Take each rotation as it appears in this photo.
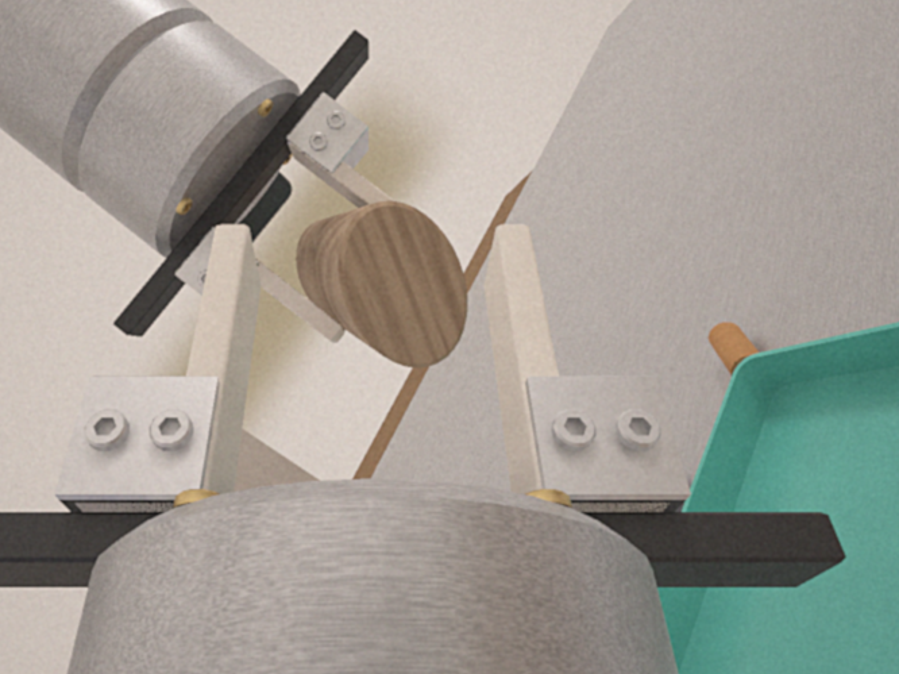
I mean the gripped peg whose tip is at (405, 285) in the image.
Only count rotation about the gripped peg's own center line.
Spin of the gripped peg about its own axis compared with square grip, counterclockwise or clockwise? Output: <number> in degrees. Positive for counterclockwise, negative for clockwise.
-28
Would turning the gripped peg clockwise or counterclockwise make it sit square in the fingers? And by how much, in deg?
28° counterclockwise
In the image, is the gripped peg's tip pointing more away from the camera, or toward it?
Toward
